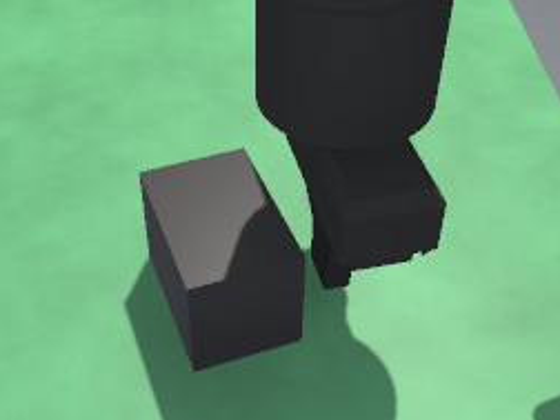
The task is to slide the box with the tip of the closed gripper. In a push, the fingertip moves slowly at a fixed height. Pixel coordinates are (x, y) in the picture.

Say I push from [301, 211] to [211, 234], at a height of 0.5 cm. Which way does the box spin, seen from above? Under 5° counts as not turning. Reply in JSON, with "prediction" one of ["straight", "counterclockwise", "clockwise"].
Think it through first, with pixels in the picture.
In the picture, it goes mostly left.
The center of mass is at [219, 255]. Projected to the push's height, it's at [221, 288].
The push's line passes above the center of mass.
Pushing left, above the center of mass, turns it counterclockwise.
Answer: {"prediction": "counterclockwise"}
